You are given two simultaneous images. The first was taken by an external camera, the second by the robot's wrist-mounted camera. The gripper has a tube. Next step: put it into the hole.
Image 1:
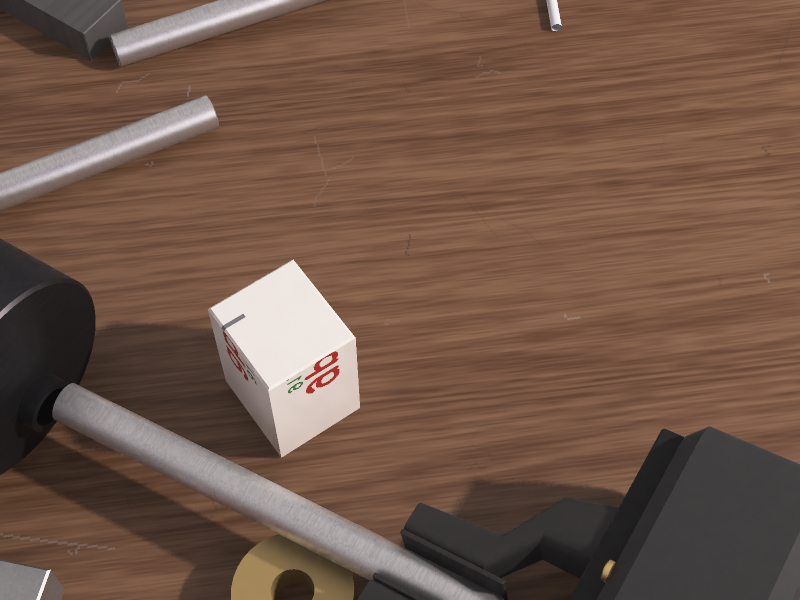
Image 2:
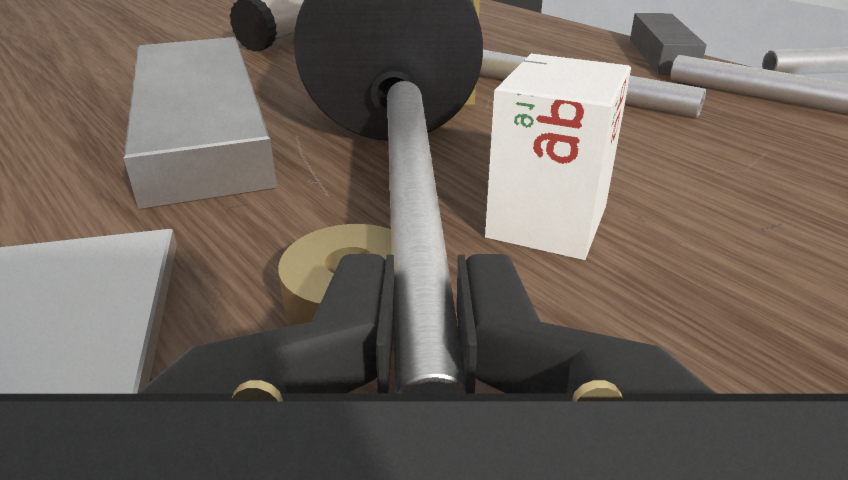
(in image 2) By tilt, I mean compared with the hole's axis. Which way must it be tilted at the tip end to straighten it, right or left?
right
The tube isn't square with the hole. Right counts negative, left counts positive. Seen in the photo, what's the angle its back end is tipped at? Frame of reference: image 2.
-3.4°
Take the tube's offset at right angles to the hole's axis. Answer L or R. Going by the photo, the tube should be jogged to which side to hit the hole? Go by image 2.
L
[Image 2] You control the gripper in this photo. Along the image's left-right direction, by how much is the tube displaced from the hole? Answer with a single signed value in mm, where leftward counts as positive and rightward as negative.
-3.1 mm
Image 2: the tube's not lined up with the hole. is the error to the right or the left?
to the right
